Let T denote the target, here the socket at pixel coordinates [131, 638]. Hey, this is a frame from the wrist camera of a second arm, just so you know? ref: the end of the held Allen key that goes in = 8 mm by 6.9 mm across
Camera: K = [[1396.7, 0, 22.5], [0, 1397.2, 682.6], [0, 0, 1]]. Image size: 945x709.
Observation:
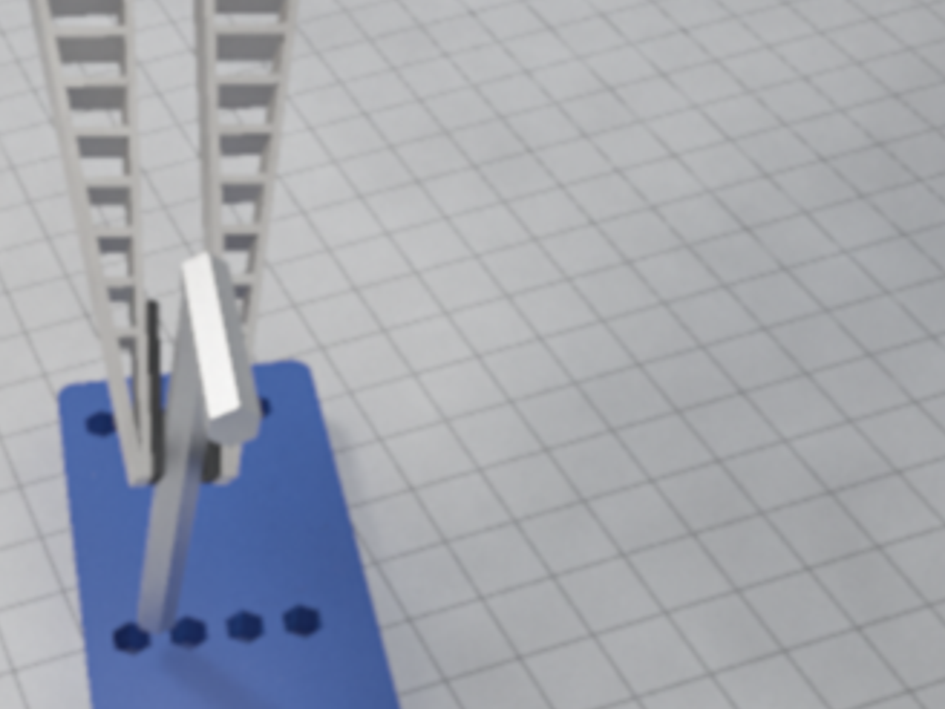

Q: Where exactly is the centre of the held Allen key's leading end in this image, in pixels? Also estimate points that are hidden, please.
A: (155,620)

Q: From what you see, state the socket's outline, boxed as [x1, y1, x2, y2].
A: [111, 621, 151, 655]

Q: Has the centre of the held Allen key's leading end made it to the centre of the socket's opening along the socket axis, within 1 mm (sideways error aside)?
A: No

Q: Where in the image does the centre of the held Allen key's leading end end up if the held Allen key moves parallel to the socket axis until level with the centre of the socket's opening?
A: (155,639)

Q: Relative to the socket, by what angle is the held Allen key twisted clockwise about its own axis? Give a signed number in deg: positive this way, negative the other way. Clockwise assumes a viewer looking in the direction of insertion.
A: 0.7

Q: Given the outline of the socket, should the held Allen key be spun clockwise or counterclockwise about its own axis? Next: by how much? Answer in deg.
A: Counterclockwise, 0.7°

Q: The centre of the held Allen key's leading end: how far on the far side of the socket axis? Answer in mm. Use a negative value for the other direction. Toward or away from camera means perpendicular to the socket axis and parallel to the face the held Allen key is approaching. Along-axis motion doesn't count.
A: -1

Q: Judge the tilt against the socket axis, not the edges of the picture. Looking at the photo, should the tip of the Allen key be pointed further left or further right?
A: It should be pointed further right.

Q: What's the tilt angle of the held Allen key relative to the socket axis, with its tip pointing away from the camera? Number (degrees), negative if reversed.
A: -0.7

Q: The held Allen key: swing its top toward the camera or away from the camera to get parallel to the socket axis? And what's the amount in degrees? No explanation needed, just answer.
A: Toward, 0.7°
